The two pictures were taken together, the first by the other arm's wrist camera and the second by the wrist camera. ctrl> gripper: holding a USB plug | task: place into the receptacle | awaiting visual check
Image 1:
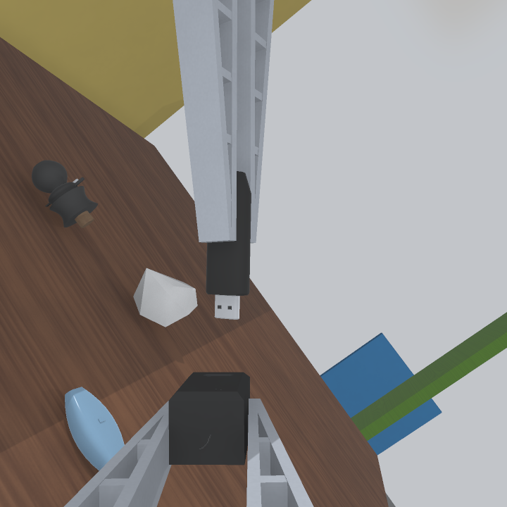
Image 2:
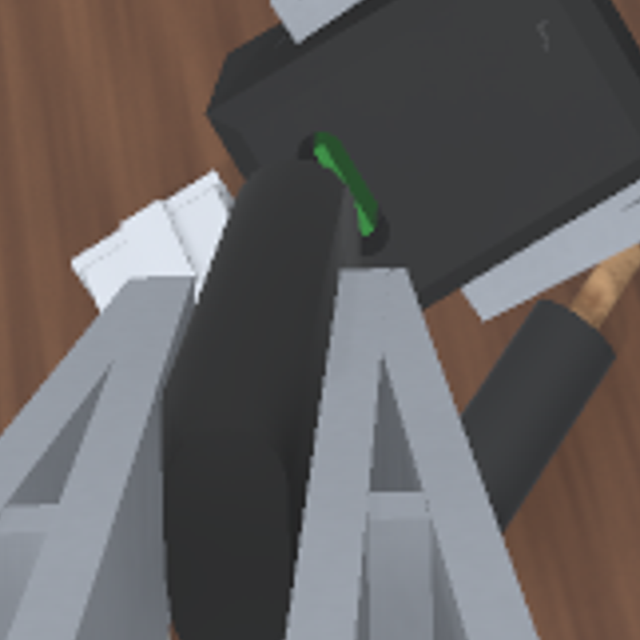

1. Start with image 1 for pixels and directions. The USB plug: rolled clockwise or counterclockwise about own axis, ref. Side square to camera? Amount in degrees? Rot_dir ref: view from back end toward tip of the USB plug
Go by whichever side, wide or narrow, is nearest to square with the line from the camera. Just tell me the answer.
Clockwise, 35°

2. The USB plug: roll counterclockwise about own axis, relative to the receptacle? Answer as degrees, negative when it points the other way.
-29

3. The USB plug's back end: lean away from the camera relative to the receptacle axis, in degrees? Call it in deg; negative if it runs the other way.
0
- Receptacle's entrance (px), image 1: (218, 374)
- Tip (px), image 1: (226, 318)
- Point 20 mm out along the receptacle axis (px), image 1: (217, 306)
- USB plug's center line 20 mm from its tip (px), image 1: (228, 250)
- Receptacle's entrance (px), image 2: (343, 194)
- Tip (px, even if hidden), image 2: (307, 242)
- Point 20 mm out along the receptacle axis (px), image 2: (327, 302)
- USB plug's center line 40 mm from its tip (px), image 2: (235, 520)
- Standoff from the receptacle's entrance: 16.3 mm
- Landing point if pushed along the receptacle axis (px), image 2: (322, 159)
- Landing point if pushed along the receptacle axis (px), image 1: (227, 374)

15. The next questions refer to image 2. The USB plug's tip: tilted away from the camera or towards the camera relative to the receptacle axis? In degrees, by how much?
Away, 1°

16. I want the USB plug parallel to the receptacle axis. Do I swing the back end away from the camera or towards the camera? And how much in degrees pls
Away, 1°
